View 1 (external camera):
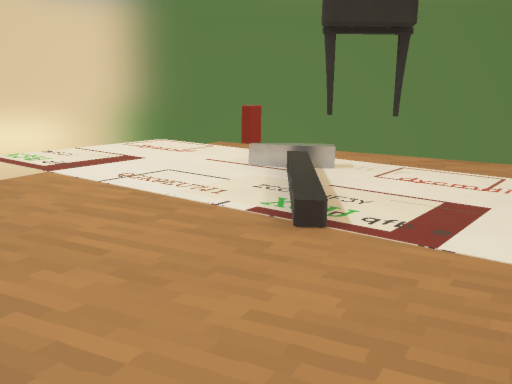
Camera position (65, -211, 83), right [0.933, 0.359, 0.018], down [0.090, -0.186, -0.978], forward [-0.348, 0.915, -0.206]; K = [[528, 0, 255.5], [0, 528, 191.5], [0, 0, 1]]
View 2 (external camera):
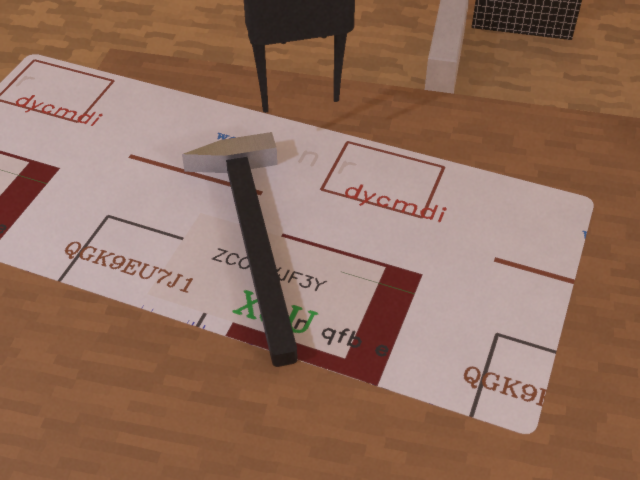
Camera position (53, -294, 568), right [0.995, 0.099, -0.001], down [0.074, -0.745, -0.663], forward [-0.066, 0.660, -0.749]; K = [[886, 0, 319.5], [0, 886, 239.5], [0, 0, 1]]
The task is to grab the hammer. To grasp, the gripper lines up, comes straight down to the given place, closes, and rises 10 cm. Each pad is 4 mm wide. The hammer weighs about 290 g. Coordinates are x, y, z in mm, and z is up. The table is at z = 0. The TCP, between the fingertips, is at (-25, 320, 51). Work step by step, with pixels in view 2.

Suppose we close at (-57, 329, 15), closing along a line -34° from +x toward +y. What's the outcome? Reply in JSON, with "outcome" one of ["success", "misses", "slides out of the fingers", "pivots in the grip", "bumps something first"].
Open fingertips: (245, 114) and (293, 141)
Their height above the table: 15 mm
Way in: clear.
Between the pads: nothing. They close 6 mm to the side of it.
Answer: {"outcome": "misses"}
